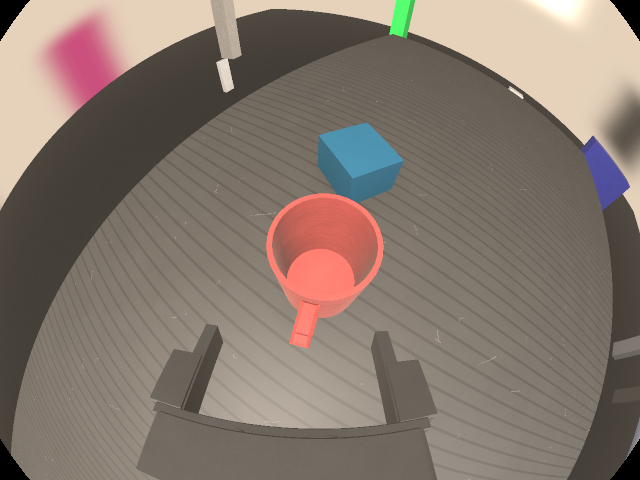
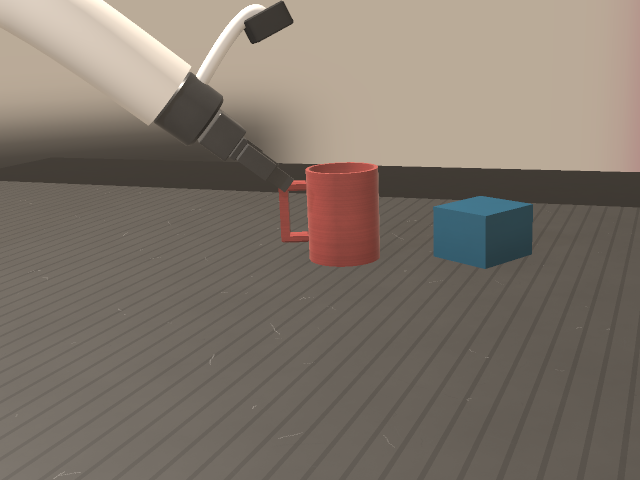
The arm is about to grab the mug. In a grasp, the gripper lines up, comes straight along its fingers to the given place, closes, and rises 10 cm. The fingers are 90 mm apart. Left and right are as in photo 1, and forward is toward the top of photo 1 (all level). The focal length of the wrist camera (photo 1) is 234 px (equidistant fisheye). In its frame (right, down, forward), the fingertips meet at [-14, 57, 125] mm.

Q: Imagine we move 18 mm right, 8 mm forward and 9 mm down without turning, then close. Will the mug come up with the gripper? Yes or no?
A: Yes

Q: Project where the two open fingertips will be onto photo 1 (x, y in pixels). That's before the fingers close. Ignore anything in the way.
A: [253, 325] and [396, 326]

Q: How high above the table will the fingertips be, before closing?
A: 75 mm

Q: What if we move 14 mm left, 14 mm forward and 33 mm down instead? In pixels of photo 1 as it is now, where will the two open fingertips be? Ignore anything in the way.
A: [221, 315] and [342, 321]

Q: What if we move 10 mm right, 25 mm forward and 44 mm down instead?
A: [255, 306] and [369, 308]
